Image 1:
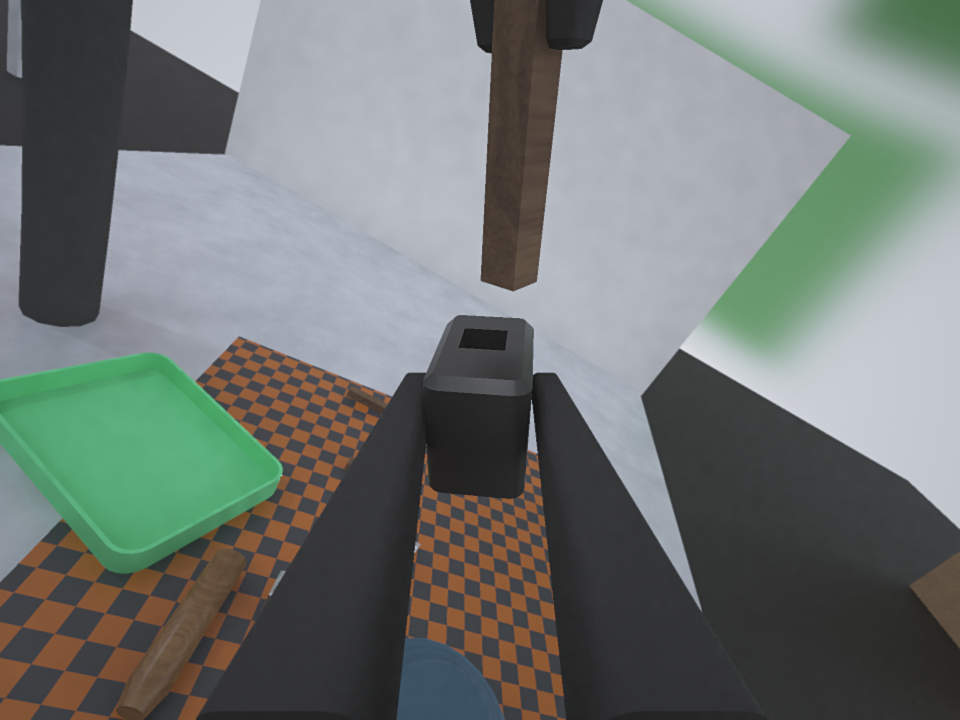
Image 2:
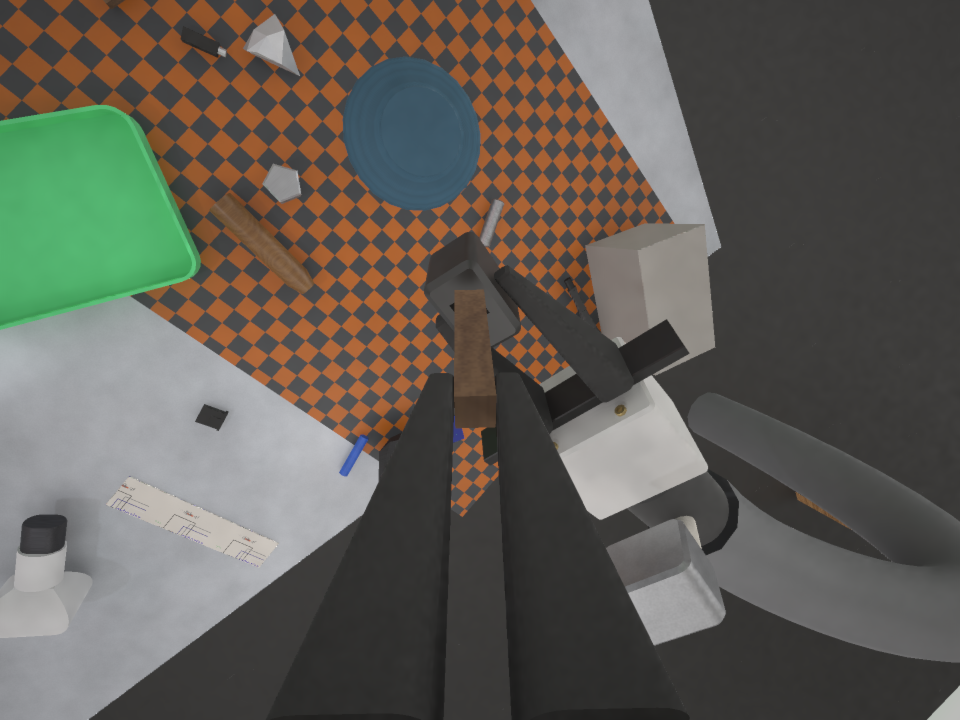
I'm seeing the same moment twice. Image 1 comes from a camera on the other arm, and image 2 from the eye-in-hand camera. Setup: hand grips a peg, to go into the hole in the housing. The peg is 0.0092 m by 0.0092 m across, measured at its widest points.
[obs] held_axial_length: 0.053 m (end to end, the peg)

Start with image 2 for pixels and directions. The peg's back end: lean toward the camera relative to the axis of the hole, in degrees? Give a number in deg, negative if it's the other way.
+1

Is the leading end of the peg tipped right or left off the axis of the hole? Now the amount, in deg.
left, 2 deg

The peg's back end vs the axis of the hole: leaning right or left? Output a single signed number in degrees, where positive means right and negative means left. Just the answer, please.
+2

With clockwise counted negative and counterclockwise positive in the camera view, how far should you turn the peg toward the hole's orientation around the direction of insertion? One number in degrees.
+33°

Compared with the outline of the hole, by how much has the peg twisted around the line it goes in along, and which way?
Clockwise, 33°.

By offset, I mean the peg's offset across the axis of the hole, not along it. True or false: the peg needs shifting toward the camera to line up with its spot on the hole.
False

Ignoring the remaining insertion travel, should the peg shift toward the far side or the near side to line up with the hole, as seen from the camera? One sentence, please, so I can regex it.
It should shift toward the far side.

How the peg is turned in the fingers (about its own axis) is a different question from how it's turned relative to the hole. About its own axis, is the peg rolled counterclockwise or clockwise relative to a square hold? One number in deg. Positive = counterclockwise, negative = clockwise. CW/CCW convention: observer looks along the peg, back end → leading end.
0
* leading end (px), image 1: (508, 281)
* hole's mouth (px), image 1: (484, 338)
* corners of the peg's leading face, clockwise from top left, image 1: (480, 281), (504, 272), (536, 281), (513, 291)
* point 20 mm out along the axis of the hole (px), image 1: (485, 251)
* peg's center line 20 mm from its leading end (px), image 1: (516, 188)
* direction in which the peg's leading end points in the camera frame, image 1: [-0.05, 0.87, 0.48]
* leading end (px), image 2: (469, 303)
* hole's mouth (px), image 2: (469, 309)
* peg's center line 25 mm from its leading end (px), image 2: (471, 344)
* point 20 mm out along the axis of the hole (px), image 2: (469, 340)
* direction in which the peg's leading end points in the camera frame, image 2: [-0.05, -0.56, 0.83]
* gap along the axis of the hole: 11.4 mm
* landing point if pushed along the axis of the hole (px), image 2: (469, 287)
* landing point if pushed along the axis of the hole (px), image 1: (506, 327)
